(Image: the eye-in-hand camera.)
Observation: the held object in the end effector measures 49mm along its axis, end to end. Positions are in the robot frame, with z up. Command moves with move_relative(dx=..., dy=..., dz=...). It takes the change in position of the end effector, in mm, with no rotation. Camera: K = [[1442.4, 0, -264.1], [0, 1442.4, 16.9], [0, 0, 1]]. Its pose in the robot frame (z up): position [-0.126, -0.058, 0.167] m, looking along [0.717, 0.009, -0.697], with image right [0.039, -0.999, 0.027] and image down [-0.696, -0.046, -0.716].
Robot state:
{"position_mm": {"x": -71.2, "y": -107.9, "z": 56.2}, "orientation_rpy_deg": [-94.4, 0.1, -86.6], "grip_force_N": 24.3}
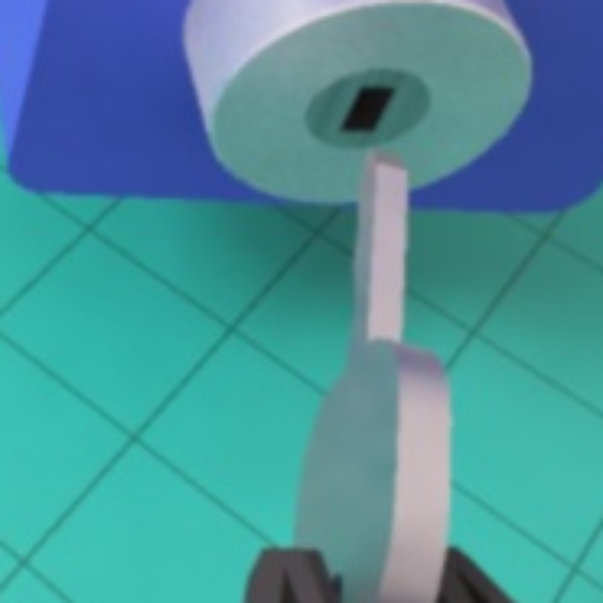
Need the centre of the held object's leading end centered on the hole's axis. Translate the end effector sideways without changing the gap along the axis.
move_relative(dx=0.0, dy=-0.9, dz=-1.0)
